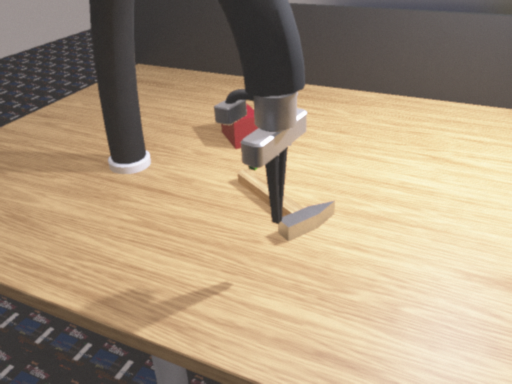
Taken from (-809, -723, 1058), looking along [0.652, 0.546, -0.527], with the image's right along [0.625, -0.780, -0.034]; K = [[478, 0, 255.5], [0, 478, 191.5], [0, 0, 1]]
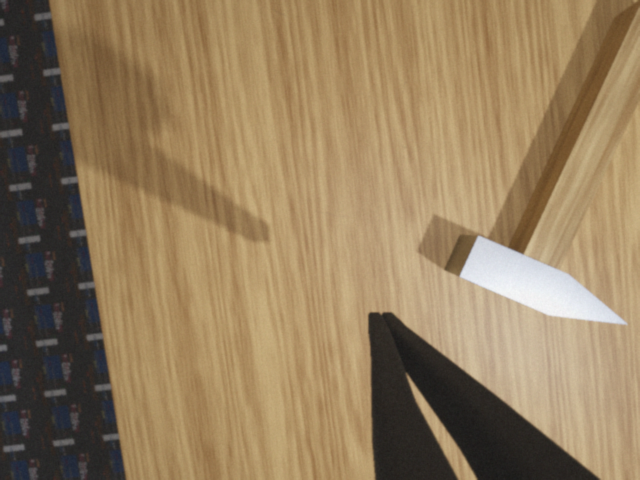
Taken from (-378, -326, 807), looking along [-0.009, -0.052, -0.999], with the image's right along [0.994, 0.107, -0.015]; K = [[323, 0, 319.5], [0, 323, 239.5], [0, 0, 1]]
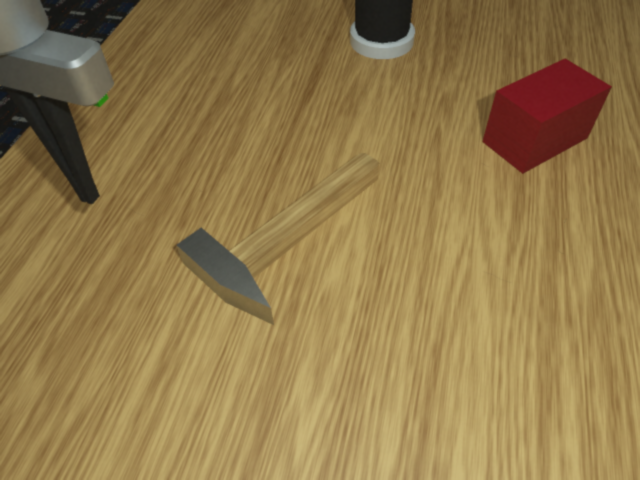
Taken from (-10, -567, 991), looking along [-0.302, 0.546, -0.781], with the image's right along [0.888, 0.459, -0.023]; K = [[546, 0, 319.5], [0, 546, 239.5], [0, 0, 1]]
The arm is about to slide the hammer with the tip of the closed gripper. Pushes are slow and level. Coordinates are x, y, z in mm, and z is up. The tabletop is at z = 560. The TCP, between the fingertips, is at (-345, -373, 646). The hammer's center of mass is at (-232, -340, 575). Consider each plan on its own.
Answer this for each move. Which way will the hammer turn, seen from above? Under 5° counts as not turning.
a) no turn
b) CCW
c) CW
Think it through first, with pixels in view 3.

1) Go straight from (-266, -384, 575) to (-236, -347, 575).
Center of mass: (231, 266)
Path: (174, 286) to (224, 269)
Looking along the push, its line passes 1 mm right of the center of mass.
That leaves almost no lever to turn it.
Answer: a

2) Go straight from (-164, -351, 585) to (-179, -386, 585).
Center of mass: (231, 266)
Path: (287, 295) to (251, 320)
Looking along the push, its line passes 66 mm left of the center of mass.
Pushing on the left turns it clockwise.
Answer: c

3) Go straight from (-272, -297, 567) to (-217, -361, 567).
Center of mass: (231, 266)
Path: (222, 225) to (234, 292)
Looking along the push, its line passes 2 mm right of the center of mass.
That leaves almost no lever to turn it.
Answer: a

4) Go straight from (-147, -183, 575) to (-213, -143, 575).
Center of mass: (231, 266)
Path: (380, 186) to (341, 145)
Looking along the push, its line passes 179 mm right of the center of mass.
Pushing on the right turns it counterclockwise.
Answer: b

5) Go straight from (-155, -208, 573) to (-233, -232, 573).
Center of mass: (231, 266)
Path: (363, 200) to (286, 191)
Looking along the push, its line passes 104 mm right of the center of mass.
Pushing on the right turns it counterclockwise.
Answer: b

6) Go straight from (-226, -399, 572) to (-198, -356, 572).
Center of mass: (231, 266)
Path: (201, 317) to (253, 293)
Looking along the push, its line passes 37 mm right of the center of mass.
Pushing on the right turns it counterclockwise.
Answer: b

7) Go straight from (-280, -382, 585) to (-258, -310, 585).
Center of mass: (231, 266)
Path: (160, 273) to (224, 227)
Looking along the push, its line passes 34 mm left of the center of mass.
Pushing on the left turns it clockwise.
Answer: c

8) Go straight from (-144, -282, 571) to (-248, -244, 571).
Center of mass: (231, 266)
Path: (341, 257) to (268, 196)
Looking along the push, its line passes 84 mm right of the center of mass.
Pushing on the right turns it counterclockwise.
Answer: b
